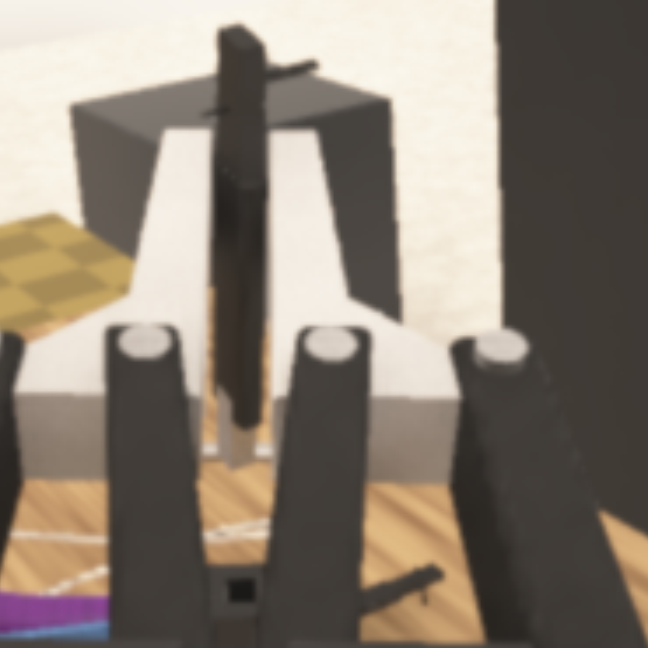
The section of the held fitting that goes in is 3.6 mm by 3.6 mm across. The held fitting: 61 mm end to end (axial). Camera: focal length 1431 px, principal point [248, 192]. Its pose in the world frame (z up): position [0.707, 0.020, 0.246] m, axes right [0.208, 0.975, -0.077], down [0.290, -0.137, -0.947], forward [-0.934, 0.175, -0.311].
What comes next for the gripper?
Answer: Twist the held fitting 28° clockwise, as seen from its back end. Then slide it straight in.
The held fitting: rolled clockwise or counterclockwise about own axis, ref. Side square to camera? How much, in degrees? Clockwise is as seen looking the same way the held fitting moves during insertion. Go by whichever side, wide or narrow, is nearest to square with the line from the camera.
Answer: Can't tell exactly from this view: somewhere between 15° counterclockwise and 55° counterclockwise. A closer look or another angle would help.
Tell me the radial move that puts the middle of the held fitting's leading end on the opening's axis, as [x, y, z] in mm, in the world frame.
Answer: [-0.1, -0.1, 0.0]
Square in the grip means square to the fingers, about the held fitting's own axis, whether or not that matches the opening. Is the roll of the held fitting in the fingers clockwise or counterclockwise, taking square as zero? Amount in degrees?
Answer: Unclear from this view: somewhere between 11° counterclockwise and 50° counterclockwise. I'd look again from closer, or from another side.
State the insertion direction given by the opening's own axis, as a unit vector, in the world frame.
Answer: [-0.26, 0.00, -0.96]
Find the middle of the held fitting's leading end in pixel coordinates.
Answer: [236, 459]
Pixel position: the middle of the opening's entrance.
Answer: [240, 589]
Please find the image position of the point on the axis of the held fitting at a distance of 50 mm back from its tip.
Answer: [240, 123]
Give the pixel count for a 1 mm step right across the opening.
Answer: 7.3
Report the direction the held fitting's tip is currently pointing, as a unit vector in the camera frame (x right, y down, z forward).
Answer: [-0.01, 0.83, 0.56]
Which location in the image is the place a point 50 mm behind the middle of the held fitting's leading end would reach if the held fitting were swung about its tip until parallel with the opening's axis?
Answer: [225, 118]
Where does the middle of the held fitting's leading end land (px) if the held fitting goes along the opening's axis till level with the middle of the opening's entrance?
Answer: [240, 590]
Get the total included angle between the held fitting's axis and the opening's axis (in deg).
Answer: 2°
